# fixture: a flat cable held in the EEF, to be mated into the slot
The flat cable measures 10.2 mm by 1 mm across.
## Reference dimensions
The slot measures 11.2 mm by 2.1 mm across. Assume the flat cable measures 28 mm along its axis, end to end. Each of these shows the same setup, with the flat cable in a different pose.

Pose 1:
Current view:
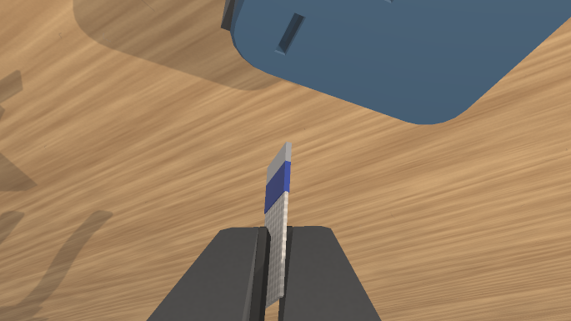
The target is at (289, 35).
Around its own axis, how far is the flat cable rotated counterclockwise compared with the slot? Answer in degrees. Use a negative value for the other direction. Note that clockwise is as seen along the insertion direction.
0

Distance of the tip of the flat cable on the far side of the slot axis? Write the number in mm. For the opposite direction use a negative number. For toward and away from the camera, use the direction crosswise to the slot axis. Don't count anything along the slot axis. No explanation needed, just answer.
2

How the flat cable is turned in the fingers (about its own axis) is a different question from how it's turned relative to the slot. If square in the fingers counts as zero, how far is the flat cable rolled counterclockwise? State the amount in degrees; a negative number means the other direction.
-29

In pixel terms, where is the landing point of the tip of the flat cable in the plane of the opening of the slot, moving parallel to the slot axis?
(288, 43)

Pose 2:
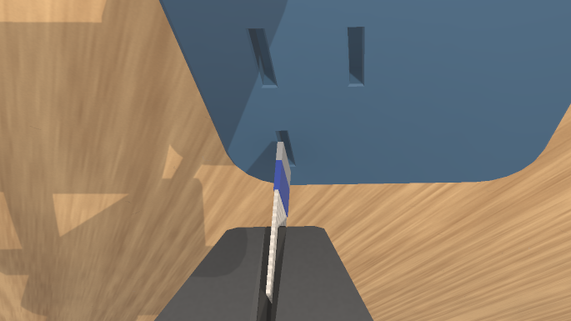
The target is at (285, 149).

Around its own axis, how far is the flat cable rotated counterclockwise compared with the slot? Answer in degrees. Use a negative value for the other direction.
0

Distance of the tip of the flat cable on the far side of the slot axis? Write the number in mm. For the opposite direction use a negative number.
0

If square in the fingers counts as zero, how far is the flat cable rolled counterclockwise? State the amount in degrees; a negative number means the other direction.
0

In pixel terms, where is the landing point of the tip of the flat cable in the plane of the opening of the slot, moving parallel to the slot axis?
(285, 149)

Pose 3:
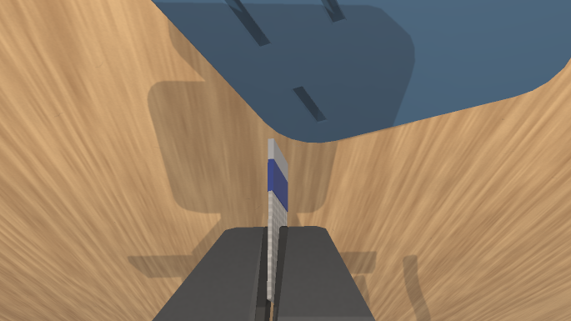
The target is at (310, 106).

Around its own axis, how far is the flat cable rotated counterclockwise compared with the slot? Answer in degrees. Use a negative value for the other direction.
-15

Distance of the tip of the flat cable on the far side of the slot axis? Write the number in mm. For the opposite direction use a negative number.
-1

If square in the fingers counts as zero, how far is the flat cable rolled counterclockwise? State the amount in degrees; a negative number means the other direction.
6

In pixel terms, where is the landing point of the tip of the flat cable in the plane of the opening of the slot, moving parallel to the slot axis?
(282, 99)

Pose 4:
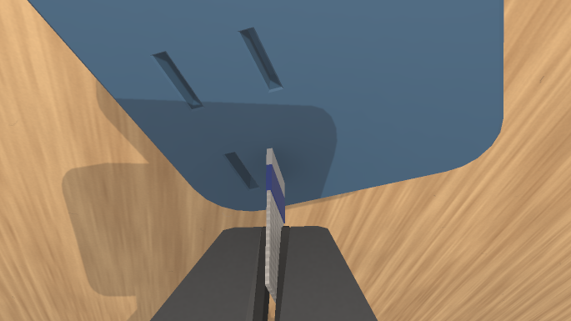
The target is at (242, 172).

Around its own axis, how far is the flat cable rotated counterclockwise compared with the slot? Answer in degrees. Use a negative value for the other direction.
-8

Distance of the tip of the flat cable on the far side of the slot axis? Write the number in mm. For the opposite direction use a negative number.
-3

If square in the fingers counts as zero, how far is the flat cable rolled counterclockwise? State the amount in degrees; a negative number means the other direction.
5

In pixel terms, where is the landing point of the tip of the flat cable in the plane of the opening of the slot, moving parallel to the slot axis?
(276, 165)

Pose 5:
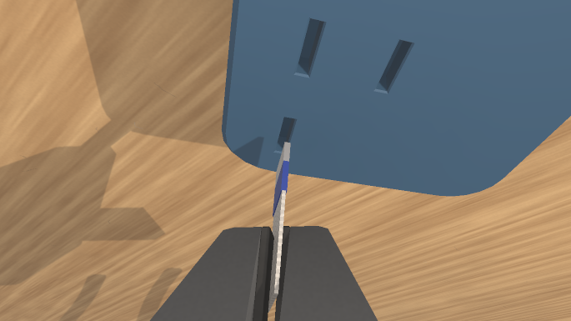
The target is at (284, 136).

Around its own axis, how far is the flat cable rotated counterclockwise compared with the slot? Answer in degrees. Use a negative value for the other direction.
0

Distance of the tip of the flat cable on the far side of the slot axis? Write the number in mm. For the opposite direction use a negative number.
0

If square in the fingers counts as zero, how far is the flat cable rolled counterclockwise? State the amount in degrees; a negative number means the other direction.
-18

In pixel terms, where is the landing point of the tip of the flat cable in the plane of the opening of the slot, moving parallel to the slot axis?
(284, 136)

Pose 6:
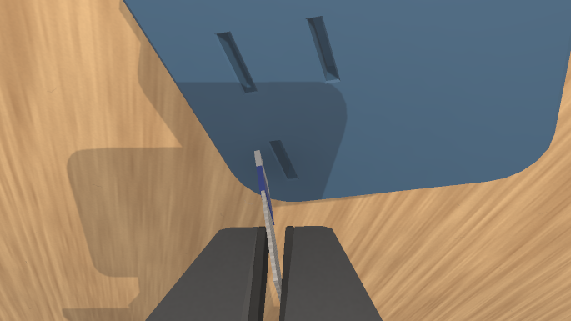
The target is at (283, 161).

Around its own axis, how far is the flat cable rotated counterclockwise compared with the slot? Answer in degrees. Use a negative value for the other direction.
-10

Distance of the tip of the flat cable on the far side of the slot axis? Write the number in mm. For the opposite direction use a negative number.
2

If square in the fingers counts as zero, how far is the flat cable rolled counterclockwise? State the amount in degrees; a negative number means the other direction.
0

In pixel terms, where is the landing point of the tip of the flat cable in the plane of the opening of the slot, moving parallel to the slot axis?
(262, 164)

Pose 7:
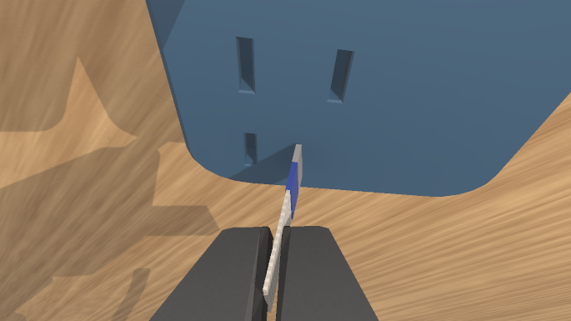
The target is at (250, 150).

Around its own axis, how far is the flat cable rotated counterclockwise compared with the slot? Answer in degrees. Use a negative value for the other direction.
5

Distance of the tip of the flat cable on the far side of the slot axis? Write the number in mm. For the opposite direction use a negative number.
0

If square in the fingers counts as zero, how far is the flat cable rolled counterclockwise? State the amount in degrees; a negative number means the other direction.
-6

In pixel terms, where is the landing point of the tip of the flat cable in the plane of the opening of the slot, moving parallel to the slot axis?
(299, 156)

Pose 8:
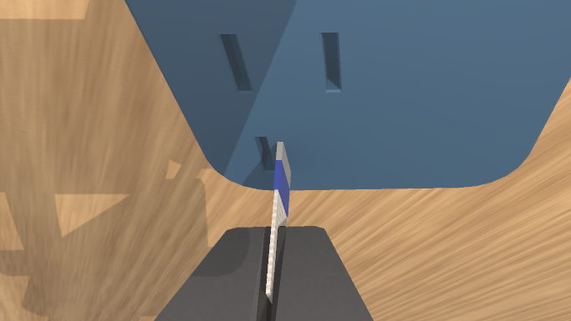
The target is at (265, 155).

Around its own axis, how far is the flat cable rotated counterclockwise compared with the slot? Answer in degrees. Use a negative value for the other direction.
0

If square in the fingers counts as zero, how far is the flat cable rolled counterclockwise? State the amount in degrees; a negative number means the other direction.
0

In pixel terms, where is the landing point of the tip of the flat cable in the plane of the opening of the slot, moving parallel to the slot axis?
(284, 156)
